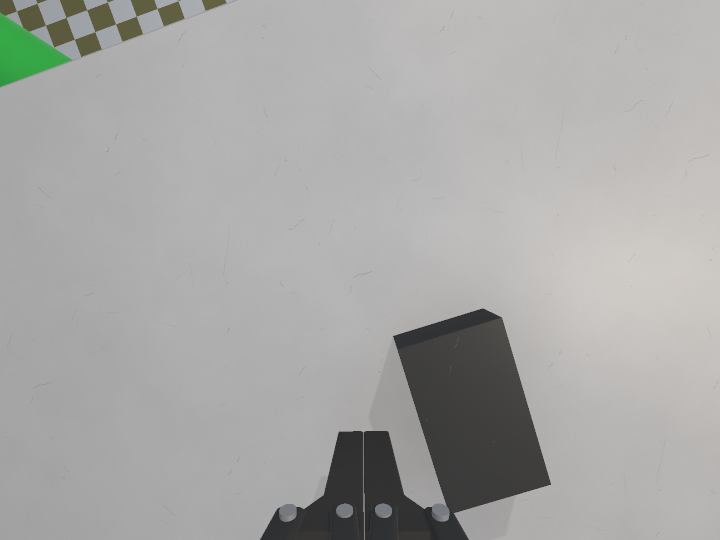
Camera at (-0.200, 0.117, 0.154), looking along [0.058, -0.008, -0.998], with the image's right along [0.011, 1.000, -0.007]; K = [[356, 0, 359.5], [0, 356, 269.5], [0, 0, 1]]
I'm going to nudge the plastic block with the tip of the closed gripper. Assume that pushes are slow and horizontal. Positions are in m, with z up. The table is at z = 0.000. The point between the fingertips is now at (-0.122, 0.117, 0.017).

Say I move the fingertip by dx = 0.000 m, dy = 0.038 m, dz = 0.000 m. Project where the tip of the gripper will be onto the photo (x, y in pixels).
(459, 443)

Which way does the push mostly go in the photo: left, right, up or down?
right

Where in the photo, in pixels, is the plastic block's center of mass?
(467, 405)

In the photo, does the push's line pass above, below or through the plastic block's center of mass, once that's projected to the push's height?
Below it

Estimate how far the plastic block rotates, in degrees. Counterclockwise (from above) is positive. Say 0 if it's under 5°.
24

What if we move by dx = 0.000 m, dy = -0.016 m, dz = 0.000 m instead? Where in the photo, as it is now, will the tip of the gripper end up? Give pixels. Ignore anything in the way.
(324, 445)

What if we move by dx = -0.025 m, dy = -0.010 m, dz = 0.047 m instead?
(324, 452)
